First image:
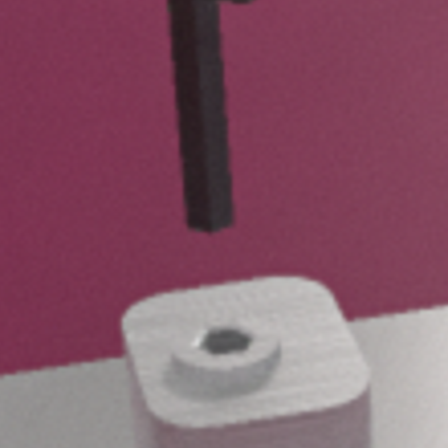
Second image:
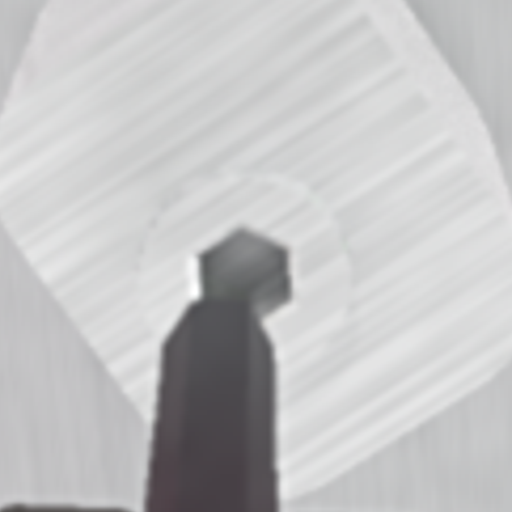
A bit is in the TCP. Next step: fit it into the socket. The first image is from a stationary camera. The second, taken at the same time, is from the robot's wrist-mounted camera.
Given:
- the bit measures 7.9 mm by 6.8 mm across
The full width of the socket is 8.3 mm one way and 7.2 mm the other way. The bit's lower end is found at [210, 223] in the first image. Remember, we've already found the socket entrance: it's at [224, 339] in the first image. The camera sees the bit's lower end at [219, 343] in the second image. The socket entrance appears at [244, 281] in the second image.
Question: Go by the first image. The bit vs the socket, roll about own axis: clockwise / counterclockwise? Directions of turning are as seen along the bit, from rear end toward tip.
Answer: Counterclockwise

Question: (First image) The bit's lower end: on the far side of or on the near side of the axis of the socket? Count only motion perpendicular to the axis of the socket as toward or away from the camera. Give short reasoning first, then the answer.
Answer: The first image: tip at [210, 223], socket at [224, 339]
The second image: tip at [219, 343], socket at [244, 281]
Let g be the gap along the axis, d the offset away from the first image's camera, and s the offset to the right in the first image
s ≈ -0.8 mm
In the first image it looks 16.7 mm out along the axis: 0.86 g + 0.5 d = 16.7
In the second image it looks 4.3 mm out along the axis: 0.31 g - 0.85 d - 0.42 s = 4.3
Solving: g = 18.3 mm, d = 2.0 mm
Final answer: Far side
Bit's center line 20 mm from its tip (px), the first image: [200, 94]
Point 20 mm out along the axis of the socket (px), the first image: [215, 217]
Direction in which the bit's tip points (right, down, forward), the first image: [0.05, 0.86, 0.50]
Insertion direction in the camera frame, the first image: [0.05, 0.86, 0.50]
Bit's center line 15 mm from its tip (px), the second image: [215, 423]
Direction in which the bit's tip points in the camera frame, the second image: [-0.01, -0.22, 0.98]
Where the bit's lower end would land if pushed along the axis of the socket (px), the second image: [222, 262]
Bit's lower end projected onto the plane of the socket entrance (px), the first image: [218, 332]

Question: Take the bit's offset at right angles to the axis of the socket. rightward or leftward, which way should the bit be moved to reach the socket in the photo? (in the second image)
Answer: rightward

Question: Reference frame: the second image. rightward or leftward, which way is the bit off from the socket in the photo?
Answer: leftward
